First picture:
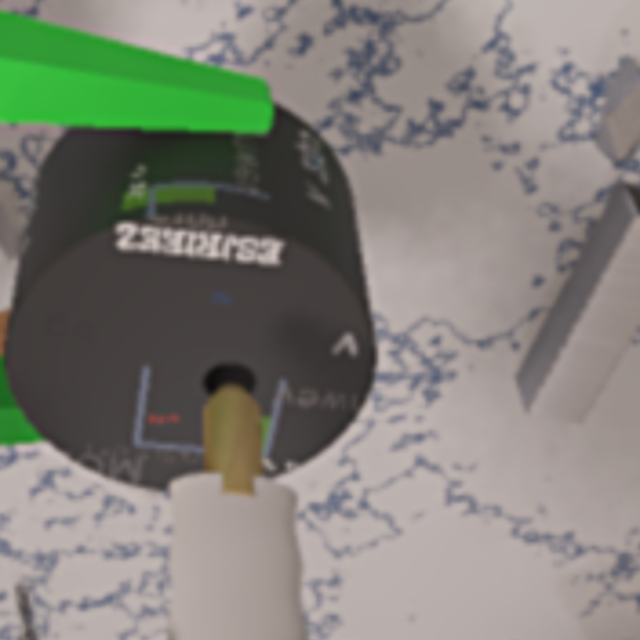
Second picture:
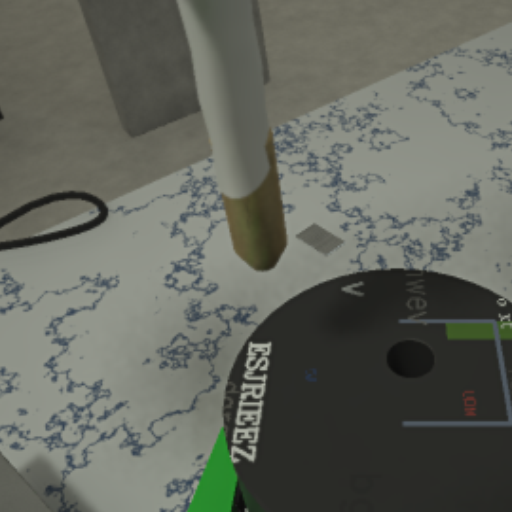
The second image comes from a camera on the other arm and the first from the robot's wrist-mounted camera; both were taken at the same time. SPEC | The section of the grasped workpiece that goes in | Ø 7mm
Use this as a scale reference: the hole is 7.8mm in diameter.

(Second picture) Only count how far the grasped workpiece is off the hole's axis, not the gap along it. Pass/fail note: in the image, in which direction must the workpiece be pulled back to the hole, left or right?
Right
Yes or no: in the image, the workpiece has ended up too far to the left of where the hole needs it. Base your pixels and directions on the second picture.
Yes
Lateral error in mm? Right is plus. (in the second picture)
-20.6 mm
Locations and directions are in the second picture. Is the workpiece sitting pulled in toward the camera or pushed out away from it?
Pulled in toward the camera, 1.7 mm.
